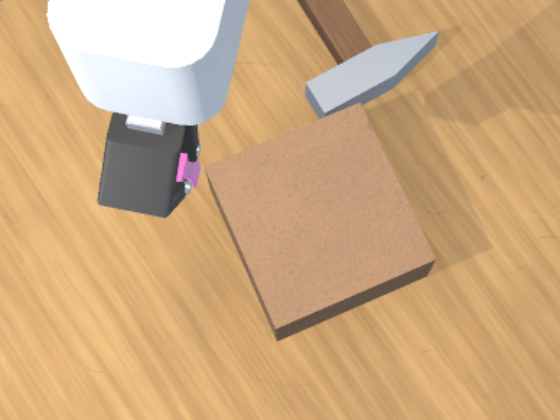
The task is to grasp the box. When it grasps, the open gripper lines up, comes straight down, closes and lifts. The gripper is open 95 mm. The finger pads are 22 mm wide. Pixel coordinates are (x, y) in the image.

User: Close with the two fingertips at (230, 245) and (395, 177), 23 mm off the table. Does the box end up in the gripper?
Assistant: Yes
